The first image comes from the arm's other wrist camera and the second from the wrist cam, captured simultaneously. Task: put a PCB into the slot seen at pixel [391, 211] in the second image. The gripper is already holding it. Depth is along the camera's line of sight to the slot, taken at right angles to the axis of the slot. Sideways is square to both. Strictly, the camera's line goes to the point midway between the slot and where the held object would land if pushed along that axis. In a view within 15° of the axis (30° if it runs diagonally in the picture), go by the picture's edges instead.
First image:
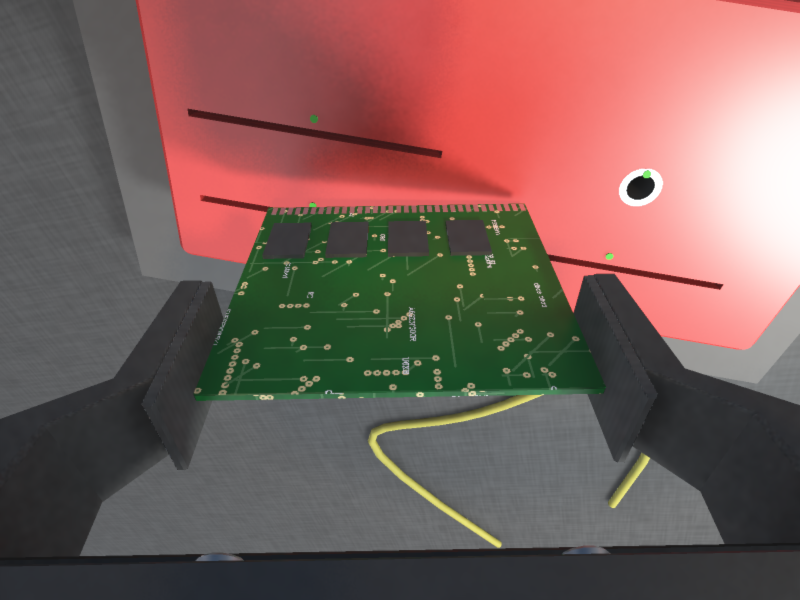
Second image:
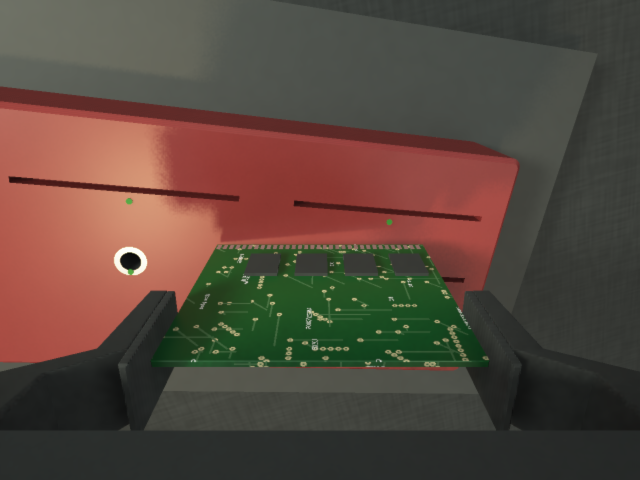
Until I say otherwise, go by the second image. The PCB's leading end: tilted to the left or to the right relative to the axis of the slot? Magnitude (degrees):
right, 6°

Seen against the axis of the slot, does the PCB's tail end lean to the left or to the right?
left

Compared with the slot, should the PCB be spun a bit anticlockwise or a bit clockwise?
clockwise

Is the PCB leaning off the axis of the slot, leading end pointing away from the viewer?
yes

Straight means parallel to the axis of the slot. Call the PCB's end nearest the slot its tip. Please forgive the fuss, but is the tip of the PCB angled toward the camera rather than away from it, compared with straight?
No

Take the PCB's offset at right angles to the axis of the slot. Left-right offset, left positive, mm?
26.5 mm

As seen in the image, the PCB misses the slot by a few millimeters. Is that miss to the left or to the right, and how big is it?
To the left, 26.5 mm

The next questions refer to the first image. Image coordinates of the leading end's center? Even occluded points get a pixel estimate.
(396, 207)

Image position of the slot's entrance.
(313, 217)

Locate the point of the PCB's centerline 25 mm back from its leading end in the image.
(397, 262)

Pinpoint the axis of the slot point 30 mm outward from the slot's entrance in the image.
(280, 274)

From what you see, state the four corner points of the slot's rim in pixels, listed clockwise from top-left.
(202, 195), (424, 233), (423, 239), (203, 201)

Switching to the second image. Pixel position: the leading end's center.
(320, 246)

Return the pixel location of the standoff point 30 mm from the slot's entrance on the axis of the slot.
(421, 246)

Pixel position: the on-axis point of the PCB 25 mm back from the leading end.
(320, 280)

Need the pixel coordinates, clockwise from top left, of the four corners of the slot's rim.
(296, 200), (479, 216), (478, 221), (296, 206)

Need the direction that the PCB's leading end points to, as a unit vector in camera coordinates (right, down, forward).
[0.00, -0.36, 0.93]

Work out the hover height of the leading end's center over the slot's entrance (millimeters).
7.9 mm

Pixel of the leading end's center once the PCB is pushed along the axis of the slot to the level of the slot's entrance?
(316, 237)

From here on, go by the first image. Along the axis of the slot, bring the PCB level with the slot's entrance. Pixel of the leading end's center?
(400, 195)

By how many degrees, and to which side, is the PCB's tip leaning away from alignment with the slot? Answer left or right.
8 degrees, left

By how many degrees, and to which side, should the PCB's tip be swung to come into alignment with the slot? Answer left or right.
8 degrees, right

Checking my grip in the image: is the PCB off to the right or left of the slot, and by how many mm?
Right, 20.0 mm

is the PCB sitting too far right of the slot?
yes
